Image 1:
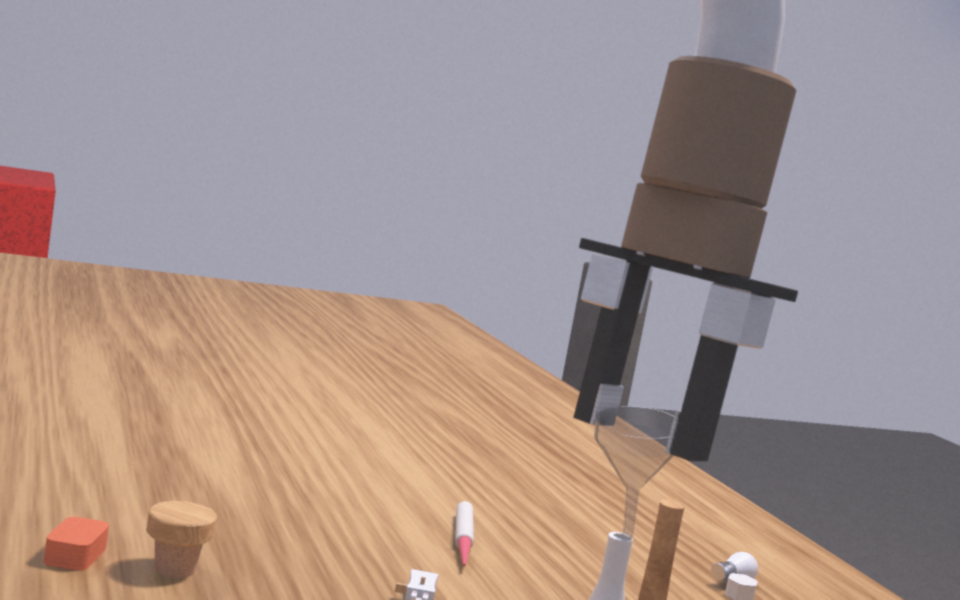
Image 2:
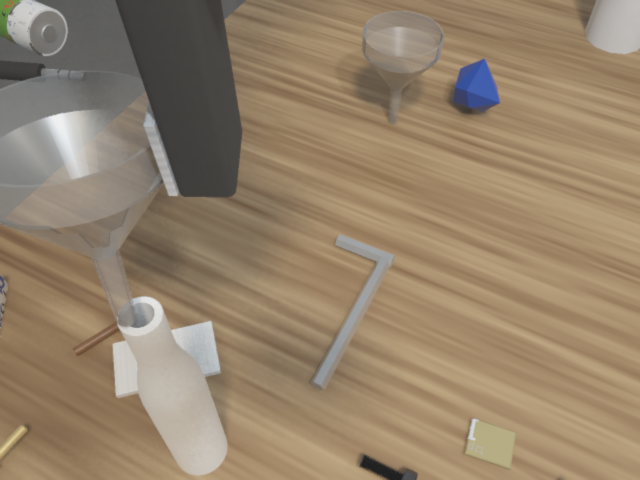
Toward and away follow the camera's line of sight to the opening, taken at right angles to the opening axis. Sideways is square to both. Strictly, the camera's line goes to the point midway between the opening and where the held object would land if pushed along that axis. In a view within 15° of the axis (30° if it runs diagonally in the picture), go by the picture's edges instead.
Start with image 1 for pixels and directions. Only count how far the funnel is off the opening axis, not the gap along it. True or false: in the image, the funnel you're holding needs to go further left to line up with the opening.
True
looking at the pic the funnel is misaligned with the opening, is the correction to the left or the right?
to the left
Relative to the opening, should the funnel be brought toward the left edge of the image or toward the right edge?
It should be brought toward the left edge.
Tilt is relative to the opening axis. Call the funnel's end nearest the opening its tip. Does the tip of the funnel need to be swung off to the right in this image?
No.
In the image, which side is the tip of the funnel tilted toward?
Right
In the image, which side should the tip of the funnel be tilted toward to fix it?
Left
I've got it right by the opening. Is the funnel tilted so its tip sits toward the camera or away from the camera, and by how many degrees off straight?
Tip away from the camera, 8°
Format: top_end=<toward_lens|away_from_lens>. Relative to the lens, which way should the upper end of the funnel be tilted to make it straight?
top_end=away_from_lens
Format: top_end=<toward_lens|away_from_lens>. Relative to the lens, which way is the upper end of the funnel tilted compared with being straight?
top_end=toward_lens
